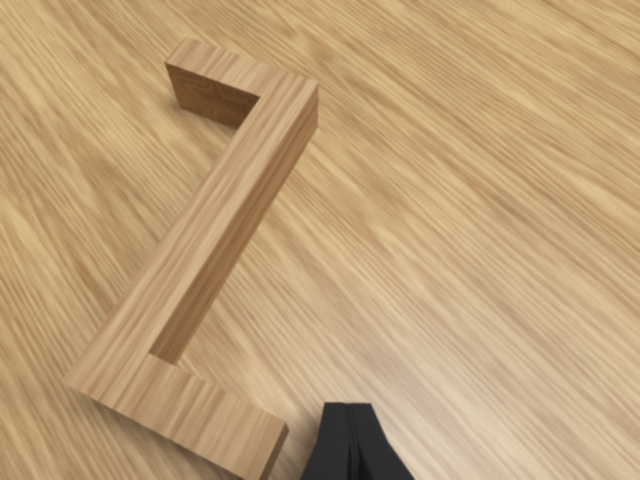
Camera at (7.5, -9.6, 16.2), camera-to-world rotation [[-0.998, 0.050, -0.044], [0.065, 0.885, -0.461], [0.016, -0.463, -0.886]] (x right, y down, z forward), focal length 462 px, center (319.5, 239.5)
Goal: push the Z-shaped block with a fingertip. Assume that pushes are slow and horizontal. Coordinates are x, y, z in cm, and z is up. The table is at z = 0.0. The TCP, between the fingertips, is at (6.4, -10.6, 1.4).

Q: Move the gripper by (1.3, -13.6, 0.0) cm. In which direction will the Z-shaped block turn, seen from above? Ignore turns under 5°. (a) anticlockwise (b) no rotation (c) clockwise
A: a
